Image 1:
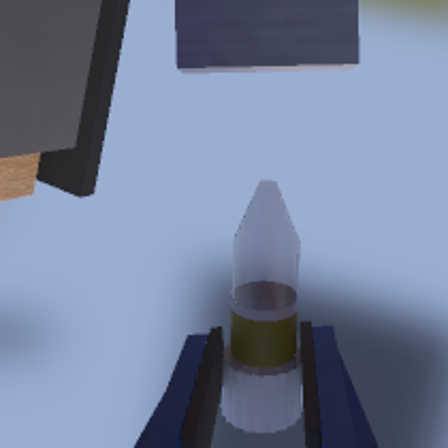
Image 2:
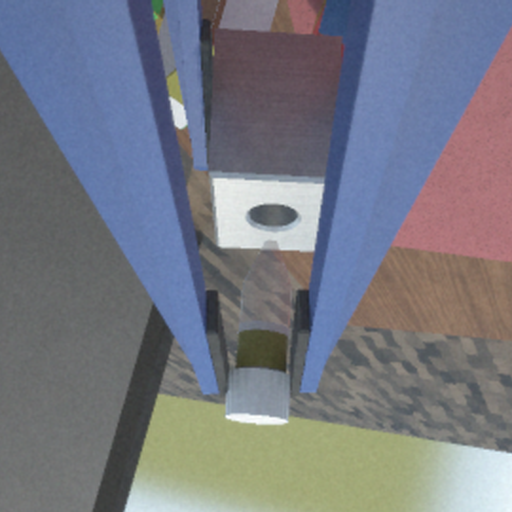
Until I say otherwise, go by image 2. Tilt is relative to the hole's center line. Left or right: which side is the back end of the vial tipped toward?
Left
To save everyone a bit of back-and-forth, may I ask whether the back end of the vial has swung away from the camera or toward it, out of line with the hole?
Away
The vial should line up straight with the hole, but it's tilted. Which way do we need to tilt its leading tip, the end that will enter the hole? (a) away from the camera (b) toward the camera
a
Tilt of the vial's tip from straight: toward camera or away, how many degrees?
Toward, 4°
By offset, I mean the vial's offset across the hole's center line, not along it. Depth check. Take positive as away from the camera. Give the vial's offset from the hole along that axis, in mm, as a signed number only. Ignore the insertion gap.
-26.4
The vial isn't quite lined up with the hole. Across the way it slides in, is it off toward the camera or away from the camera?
toward
